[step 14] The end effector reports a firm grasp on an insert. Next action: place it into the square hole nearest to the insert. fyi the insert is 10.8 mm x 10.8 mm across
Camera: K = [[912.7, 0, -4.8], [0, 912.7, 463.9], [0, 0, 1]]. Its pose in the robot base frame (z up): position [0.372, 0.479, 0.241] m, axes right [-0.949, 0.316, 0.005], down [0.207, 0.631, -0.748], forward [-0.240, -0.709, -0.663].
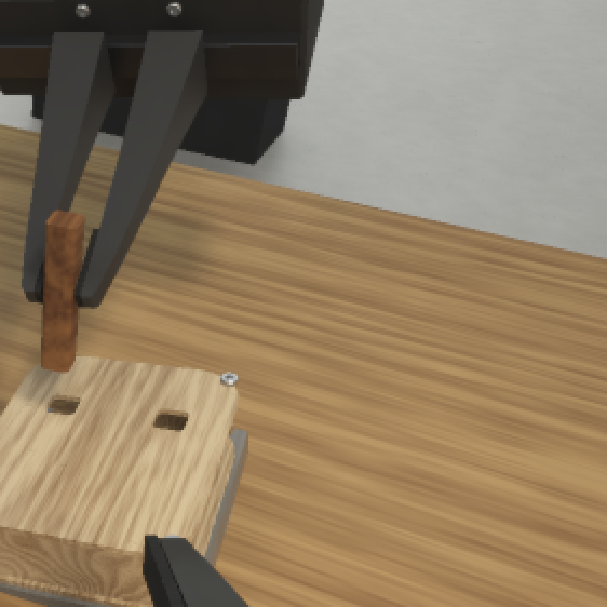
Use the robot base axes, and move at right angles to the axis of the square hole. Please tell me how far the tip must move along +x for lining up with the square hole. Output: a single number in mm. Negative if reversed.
-1.2
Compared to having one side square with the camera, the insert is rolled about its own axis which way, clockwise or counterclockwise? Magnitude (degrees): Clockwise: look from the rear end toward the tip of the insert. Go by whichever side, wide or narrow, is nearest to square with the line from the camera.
Can't tell exactly from this view: somewhere between 26° clockwise and 5° counterclockwise. A closer look or another angle would help.
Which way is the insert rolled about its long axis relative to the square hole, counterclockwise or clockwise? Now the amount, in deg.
Can't tell exactly from this view: somewhere between 9° clockwise and 22° counterclockwise. A closer look or another angle would help.
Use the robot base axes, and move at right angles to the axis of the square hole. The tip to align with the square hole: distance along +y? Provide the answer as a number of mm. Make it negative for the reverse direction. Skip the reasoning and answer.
-1.5
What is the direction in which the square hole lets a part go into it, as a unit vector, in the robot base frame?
[-0.09, 0.08, -0.99]
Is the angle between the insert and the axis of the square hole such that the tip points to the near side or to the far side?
far side
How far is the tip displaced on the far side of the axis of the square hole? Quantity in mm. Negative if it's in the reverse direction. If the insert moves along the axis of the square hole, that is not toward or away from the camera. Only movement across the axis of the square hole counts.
-1.8
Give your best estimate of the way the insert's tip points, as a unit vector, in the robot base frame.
[-0.01, 0.00, -1.00]
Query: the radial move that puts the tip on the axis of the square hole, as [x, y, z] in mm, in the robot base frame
[-1.2, -1.5, 0.0]
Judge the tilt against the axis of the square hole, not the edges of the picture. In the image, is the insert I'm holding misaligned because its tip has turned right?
No
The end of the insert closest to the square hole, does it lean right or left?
It leans left.
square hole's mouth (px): (63,404)
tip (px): (58,362)
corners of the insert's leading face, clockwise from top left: (48,351), (76,357), (67,374), (39,367)
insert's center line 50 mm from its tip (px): (64,236)
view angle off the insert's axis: 55°
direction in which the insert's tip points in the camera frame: [0.00, 0.75, 0.66]
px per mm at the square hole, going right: 2.7
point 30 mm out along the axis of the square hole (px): (57,336)
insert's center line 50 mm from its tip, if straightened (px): (48,233)
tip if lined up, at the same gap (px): (59,359)
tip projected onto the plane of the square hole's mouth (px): (61,407)
